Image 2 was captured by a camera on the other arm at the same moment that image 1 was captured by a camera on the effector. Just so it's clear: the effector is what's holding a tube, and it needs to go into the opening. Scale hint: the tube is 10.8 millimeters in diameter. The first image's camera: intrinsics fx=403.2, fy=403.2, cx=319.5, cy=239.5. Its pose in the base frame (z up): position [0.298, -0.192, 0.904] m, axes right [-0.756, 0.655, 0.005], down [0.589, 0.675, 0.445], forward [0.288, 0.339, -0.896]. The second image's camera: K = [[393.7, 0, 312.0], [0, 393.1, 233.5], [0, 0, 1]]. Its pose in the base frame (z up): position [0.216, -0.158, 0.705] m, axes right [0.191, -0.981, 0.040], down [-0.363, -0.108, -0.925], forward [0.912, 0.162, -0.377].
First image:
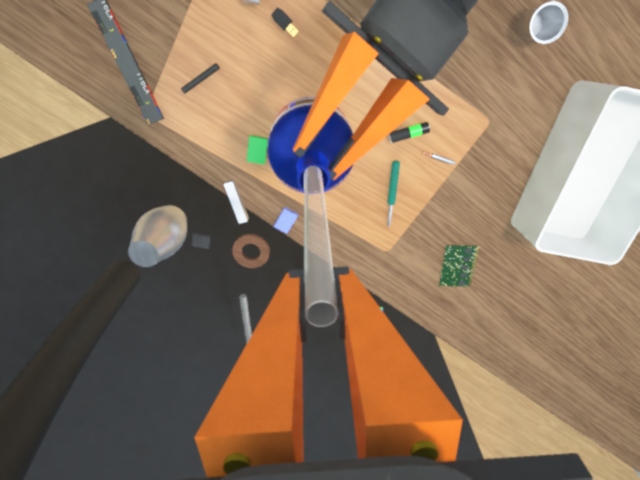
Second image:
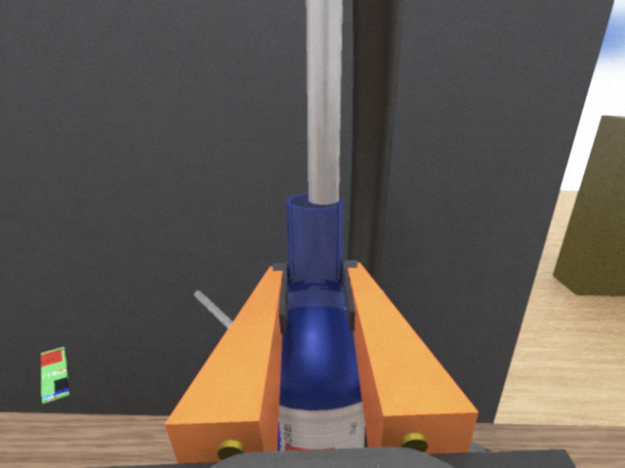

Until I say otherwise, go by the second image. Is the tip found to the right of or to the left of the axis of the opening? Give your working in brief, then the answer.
Tip at (323, 200), opening at (314, 200)
Gap along the axis ≈ 1.2 mm
Pushed straight in, it lands at (323, 203)
Its miss has a component of 8.6 px right
Scale that way ≈ 2.76 px/mm
Offset = 8.6 / 2.76 = 3.1 mm
=> right
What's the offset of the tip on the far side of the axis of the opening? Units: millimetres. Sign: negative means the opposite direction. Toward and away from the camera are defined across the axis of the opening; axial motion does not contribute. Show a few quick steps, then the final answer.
The second image: tip at (323, 200), opening at (314, 200)
The first image: tip at (312, 174), opening at (313, 180)
Let g be the gap along the axis, d the offset away from the second image's camera, and s the offset to the right in the second image
s ≈ 3.1 mm
In the second image it looks 0.2 mm out along the axis: 0.96 g + 0.29 d = 0.2
In the first image it looks -0.3 mm across the axis (right is positive): -0.67 d - 0.74 s = -0.3
Solving: g = 1.1 mm, d = -3.0 mm
=> -3.0
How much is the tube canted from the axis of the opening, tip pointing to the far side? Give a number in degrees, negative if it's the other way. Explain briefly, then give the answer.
If it were straight, the tube would be seen about 73° from end-on
It's seen about 73° from end-on
Its back end leans 73 - 73 = 0°
=> 0
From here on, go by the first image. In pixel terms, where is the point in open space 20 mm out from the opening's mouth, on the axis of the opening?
(314, 192)
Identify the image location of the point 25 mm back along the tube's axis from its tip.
(313, 189)
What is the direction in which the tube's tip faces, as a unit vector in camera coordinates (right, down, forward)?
[-0.04, -0.48, 0.88]
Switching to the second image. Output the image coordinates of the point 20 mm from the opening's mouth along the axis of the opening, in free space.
(314, 145)
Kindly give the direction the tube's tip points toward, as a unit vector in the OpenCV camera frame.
[0.01, 0.93, 0.37]
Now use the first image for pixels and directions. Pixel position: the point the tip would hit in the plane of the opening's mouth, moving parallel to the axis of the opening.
(312, 173)
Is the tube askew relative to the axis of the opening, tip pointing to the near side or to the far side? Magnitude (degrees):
0°
